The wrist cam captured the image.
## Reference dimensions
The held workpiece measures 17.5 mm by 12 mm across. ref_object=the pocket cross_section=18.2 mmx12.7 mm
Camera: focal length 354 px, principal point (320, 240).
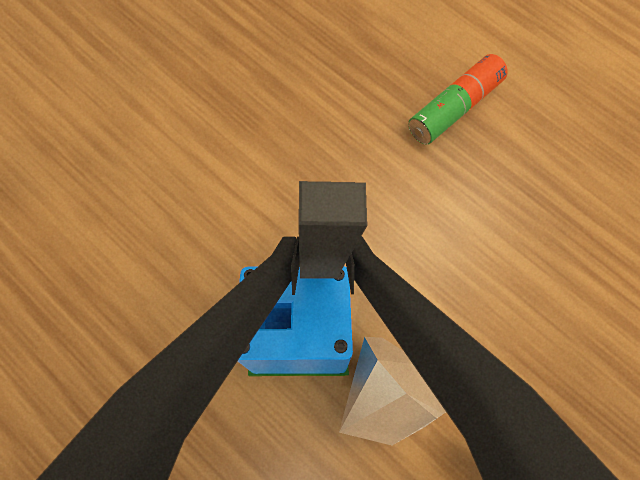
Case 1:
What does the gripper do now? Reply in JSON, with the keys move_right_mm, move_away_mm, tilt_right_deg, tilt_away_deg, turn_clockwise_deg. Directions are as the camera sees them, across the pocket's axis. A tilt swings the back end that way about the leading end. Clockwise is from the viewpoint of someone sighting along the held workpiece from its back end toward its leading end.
{"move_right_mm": -26.5, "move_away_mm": -15.4, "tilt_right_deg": -1, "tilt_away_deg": 13, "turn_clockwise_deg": 0}
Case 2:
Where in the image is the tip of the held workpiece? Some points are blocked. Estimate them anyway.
(318, 266)
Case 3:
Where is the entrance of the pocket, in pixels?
(272, 315)
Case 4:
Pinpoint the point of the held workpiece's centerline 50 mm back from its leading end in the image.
(324, 238)
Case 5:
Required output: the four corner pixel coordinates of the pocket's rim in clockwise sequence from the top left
(254, 302), (291, 302), (290, 328), (252, 328)
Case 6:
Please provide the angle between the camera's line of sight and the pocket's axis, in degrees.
18°
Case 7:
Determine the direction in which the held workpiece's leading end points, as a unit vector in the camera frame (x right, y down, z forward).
[-0.05, 0.27, 0.96]
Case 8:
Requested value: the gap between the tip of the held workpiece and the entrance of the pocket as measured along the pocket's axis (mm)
10.2 mm
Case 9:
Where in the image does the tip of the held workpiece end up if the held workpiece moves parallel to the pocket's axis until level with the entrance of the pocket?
(318, 274)
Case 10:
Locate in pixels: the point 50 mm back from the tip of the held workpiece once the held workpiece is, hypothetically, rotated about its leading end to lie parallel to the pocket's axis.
(316, 210)
